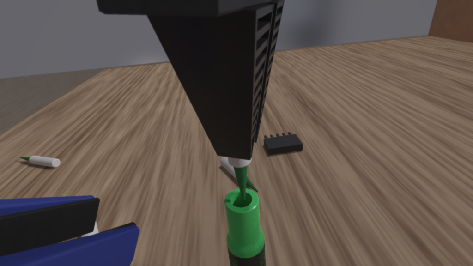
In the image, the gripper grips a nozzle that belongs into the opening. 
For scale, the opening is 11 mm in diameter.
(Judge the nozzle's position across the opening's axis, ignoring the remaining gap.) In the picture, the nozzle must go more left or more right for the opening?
More left

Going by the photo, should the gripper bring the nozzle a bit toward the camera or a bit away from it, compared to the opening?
A bit away from the camera, 1.2 mm.

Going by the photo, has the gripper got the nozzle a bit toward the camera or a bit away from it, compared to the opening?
A bit toward the camera, 1.2 mm.
